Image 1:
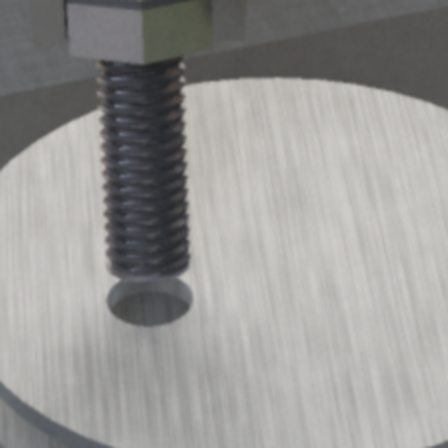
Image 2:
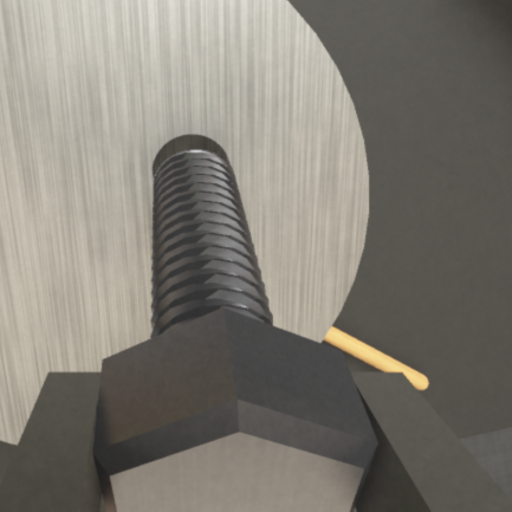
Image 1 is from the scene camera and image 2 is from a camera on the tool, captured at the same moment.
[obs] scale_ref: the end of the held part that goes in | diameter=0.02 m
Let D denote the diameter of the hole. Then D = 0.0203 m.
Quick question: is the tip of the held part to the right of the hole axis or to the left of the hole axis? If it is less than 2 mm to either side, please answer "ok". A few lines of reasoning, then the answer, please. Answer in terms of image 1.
Tip at [148, 268], hole at [149, 299]
Gap along the axis ≈ 9.0 mm
Pushed straight in, it lands at [149, 299]
Its miss has a component of 0.0 px to the right
Scale that way ≈ 4.31 px/mm
Offset = 0.0 / 4.31 = 0.0 mm
Final answer: ok

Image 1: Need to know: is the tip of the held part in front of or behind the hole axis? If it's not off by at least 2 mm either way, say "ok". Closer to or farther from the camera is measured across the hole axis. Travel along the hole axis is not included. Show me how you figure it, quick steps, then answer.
Image 1: tip at [148, 268], hole at [149, 299]
Image 2: tip at [193, 183], hole at [191, 172]
Let g be the gap along the axis, d the offset away from image 1's camera, and s the offset to the right in image 1
s ≈ 0.0 mm
In image 1 it looks 7.1 mm out along the axis: 0.78 g + 0.62 d = 7.1
In image 2 it looks 2.6 mm out along the axis: 0.28 g + 0.93 d - 0.23 s = 2.6
Solving: g = 9.0 mm, d = 0.1 mm
Final answer: ok

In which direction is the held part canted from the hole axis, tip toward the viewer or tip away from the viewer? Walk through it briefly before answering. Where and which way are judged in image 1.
Tip at [148, 268]
50 mm back along its center line: [140, 58]
If it were straight, that would be at [140, 85]
The difference has a component of 35.5 px away from the viewer
At about 2.53 px/mm, that's 35.5 / 2.53 = 14.0 mm
Its rear end leans asin(14.0 / 50) = 16° that way, so its tip points toward the viewer
Final answer: Toward
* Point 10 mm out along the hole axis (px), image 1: [148, 265]
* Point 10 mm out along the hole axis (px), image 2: [194, 184]
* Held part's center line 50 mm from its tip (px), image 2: [217, 370]
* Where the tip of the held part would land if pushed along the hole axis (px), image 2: [191, 173]
